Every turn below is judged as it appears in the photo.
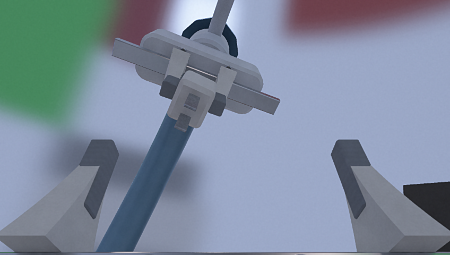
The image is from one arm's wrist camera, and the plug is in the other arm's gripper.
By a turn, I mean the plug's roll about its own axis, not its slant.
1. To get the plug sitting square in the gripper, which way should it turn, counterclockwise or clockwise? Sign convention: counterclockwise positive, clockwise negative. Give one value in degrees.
+5
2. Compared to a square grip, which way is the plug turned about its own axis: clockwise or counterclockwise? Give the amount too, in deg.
5° clockwise
